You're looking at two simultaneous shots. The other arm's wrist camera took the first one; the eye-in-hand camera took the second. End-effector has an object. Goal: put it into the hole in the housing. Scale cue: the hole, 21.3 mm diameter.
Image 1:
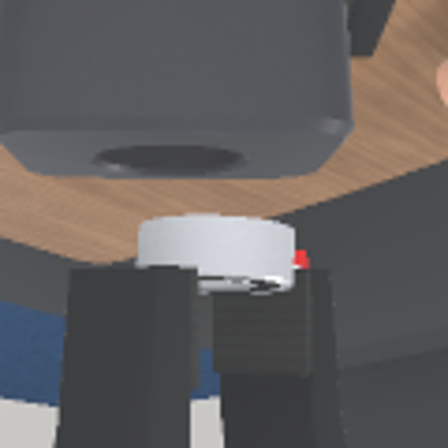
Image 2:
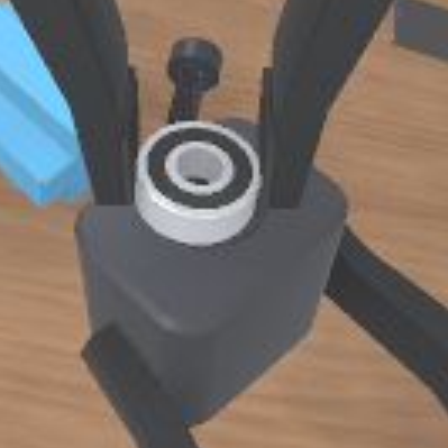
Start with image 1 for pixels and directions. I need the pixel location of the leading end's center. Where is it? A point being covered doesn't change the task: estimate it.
[216, 230]
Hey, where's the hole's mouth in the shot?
[170, 161]
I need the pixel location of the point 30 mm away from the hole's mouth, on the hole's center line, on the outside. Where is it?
[167, 374]
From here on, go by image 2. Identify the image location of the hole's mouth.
[206, 201]
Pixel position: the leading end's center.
[194, 194]
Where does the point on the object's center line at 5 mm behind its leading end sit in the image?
[198, 175]
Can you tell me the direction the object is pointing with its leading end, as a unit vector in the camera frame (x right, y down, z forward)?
[-0.10, 0.63, 0.77]
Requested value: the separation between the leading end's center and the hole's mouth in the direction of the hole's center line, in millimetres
10.2
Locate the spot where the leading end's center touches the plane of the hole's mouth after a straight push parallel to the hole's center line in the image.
[193, 229]
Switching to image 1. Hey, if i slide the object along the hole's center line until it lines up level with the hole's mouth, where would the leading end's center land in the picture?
[216, 157]
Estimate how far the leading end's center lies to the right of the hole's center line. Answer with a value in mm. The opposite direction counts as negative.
6.5
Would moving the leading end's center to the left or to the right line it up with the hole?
left
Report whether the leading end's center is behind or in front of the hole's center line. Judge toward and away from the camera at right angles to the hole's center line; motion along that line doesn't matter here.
in front
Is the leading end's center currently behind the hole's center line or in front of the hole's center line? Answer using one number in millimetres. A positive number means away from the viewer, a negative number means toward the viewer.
-3.1
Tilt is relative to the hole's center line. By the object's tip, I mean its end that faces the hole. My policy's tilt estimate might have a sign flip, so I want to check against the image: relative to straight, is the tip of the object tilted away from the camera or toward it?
The tip is tilted away from the camera.
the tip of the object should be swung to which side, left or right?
left
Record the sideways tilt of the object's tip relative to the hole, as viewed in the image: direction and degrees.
Right, 3°
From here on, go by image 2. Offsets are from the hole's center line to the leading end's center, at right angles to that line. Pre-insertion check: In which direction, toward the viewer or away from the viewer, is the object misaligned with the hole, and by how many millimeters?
Toward the viewer, 6.9 mm
